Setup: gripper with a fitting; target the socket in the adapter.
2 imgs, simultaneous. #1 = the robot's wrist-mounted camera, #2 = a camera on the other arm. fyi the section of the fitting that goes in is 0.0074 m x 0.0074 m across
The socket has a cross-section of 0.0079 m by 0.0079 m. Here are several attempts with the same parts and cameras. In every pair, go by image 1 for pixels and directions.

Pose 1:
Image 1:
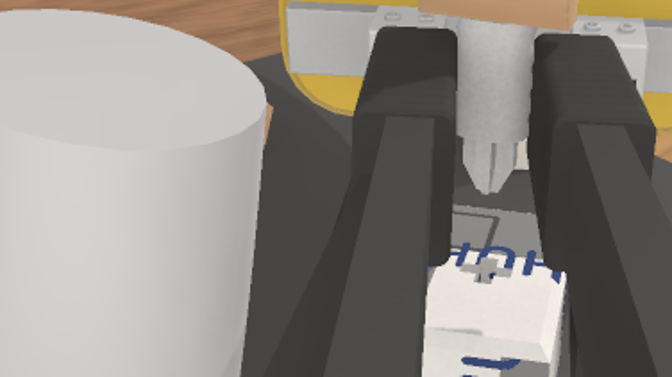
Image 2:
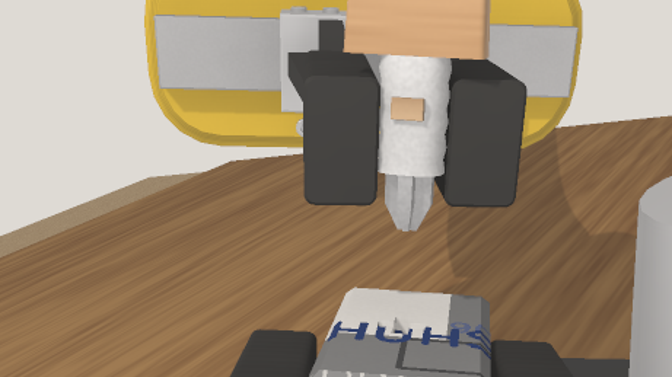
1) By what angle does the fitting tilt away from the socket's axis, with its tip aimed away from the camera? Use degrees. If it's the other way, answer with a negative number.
0

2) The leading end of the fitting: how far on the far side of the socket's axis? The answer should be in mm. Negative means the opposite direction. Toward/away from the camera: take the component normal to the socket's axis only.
-3.5

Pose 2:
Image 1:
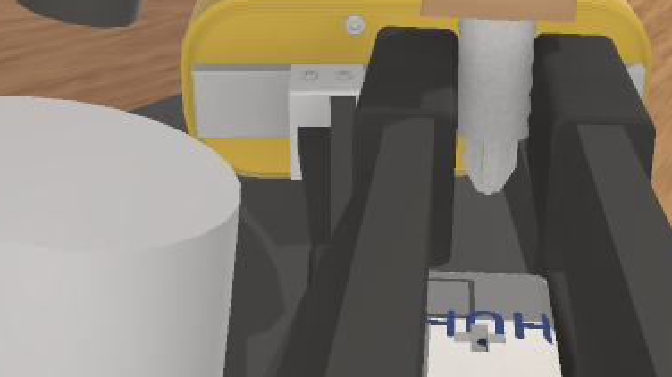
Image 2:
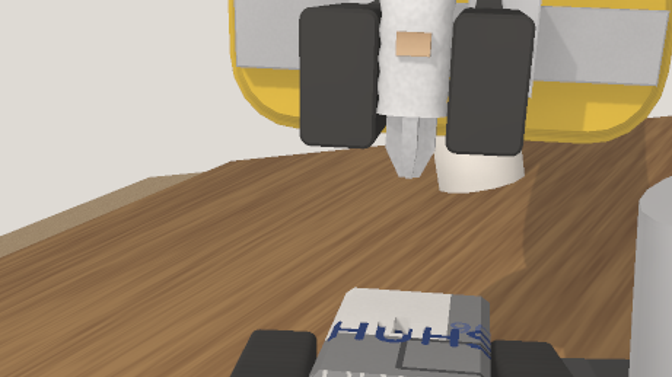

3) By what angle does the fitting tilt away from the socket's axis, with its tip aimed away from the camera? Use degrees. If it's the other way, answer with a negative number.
0

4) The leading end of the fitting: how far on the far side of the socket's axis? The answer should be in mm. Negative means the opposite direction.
0.0

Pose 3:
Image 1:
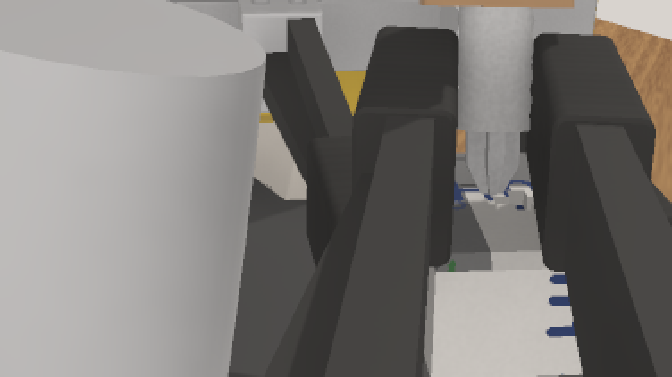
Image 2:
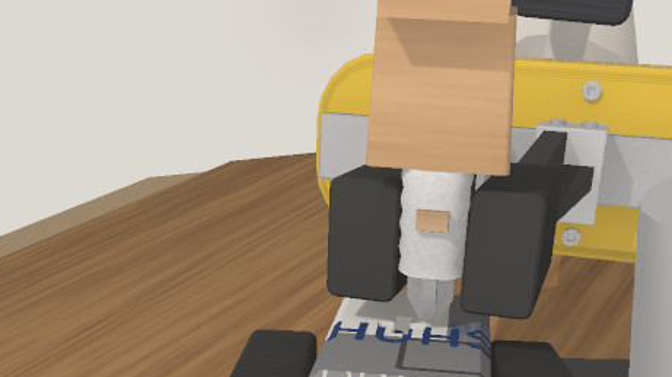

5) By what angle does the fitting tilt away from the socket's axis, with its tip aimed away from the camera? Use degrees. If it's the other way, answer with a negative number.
-9

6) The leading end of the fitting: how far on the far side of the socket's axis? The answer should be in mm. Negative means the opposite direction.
-1.6
